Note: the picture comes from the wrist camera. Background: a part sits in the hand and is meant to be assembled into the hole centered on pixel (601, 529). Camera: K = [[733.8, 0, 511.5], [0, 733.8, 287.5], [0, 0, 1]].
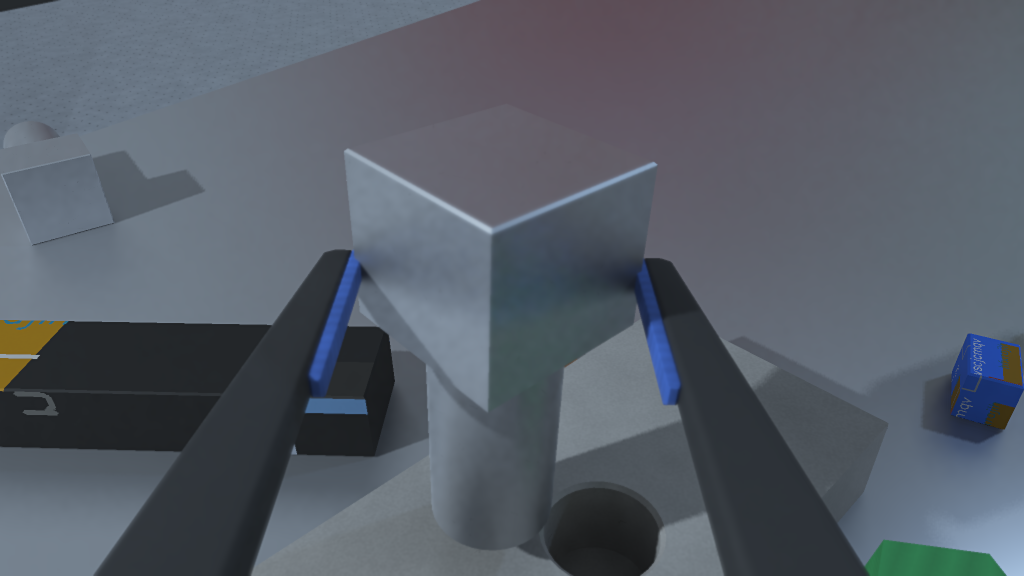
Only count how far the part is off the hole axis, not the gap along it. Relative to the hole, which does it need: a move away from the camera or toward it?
away
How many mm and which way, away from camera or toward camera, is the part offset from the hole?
1.7 mm toward the camera.
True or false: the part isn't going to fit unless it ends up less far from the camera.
False
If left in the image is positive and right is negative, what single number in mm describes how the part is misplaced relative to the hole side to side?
+25.0 mm
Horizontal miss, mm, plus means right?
-25.0 mm
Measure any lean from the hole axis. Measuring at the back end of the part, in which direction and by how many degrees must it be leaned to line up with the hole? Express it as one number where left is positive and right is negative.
+3°
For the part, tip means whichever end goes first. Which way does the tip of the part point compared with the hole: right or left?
Left
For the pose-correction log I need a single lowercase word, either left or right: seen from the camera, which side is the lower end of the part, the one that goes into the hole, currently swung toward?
left
